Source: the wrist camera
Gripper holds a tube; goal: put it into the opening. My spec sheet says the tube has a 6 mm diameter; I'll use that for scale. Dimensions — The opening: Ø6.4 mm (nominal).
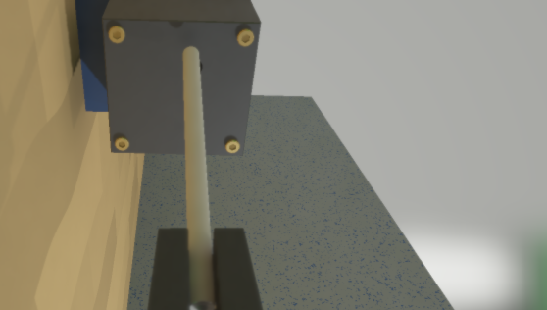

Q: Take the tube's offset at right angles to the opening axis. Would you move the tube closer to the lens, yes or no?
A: No
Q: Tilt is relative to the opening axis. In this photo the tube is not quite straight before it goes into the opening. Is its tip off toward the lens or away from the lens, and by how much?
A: Toward the lens, 11°
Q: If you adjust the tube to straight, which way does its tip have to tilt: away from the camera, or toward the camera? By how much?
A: Away from the camera, 11 degrees
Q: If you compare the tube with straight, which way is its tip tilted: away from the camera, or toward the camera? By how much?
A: Toward the camera, 11 degrees
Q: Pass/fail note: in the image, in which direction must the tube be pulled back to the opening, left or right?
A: Right
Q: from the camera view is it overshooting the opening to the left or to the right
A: to the left
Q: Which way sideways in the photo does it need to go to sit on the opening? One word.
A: right
